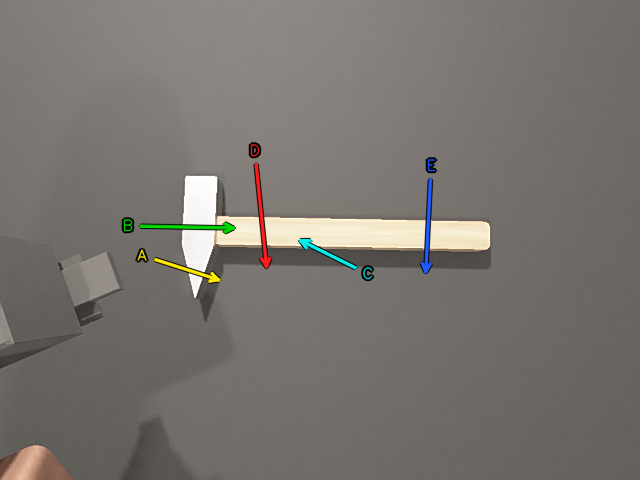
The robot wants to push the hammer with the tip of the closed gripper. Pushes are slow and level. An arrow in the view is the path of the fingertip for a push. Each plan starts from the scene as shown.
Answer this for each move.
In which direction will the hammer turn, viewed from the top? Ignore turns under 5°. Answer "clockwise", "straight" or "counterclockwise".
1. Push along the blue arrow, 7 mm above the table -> clockwise
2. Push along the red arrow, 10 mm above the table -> clockwise
